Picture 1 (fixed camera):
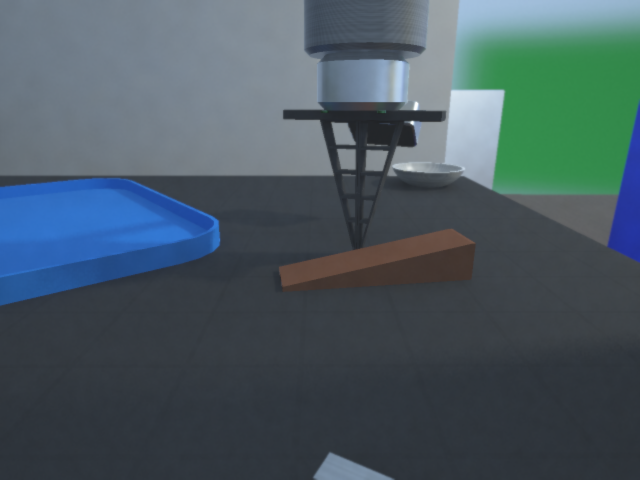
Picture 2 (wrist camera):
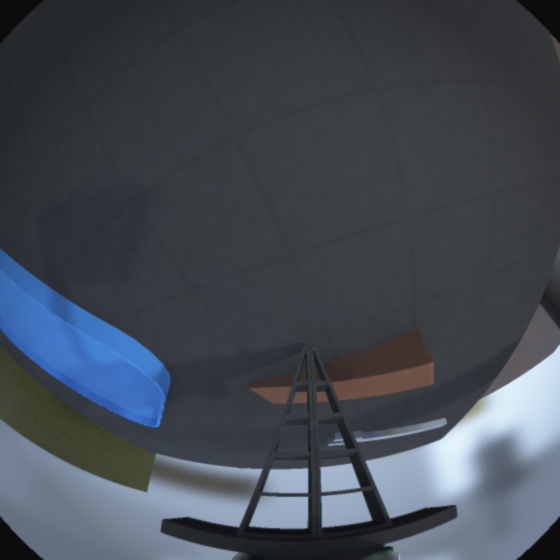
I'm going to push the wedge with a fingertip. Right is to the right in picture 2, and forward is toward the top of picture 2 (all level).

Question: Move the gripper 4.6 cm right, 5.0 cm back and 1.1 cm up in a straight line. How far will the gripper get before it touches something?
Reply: About 1.8 cm
